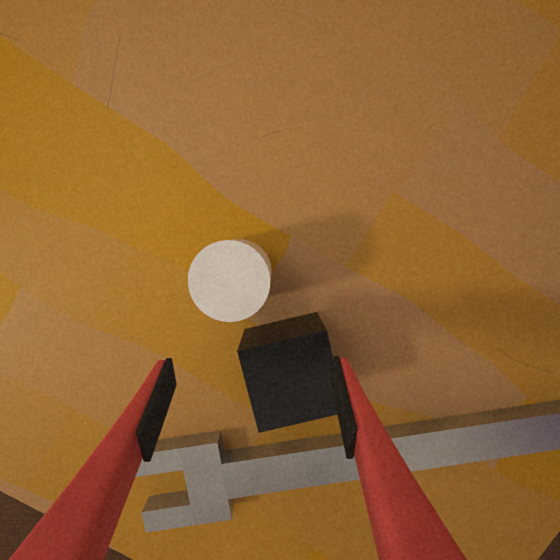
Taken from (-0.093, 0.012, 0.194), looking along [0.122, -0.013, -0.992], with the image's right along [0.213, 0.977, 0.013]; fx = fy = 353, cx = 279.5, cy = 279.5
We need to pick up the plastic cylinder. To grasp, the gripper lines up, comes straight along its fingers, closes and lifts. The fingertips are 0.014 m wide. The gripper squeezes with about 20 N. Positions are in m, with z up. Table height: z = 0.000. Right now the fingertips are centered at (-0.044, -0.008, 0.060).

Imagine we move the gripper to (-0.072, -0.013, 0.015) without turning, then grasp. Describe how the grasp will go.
It's held firmly, and lifts cleanly.
